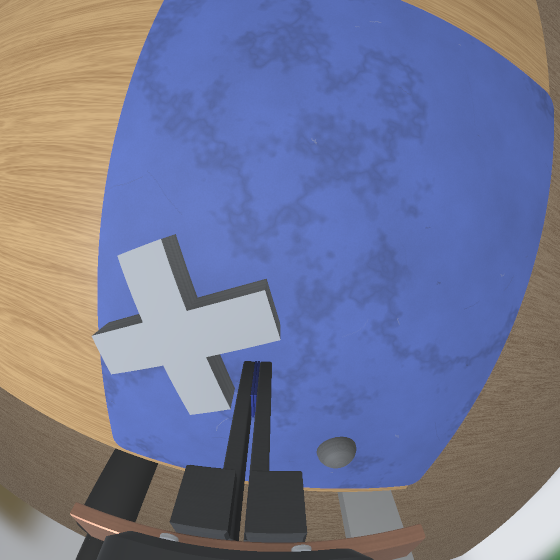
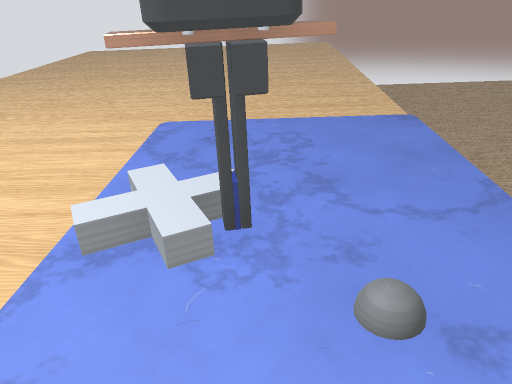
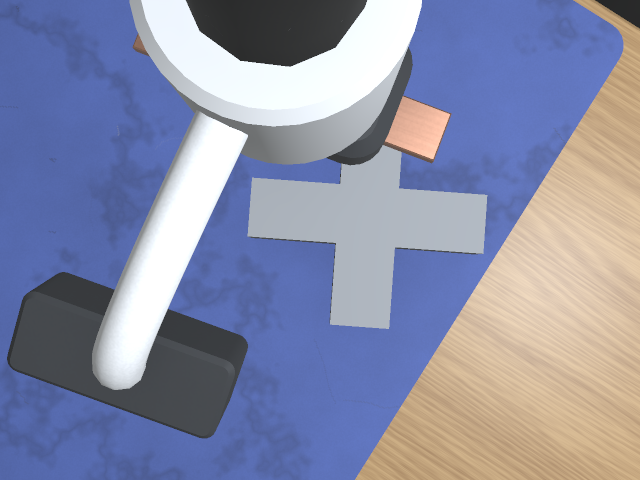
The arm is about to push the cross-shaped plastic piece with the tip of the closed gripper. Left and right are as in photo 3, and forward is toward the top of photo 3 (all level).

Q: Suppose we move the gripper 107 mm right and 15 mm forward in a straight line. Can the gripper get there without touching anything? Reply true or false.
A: false
